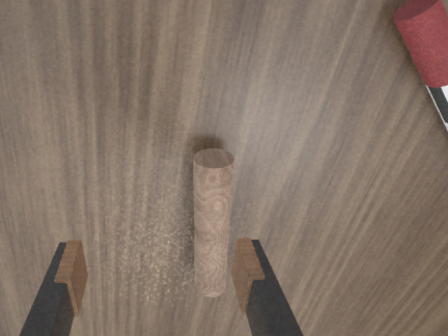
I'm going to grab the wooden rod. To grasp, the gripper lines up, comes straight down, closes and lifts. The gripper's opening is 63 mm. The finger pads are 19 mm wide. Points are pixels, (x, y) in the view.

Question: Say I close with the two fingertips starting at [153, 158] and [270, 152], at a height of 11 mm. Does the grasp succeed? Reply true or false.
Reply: true
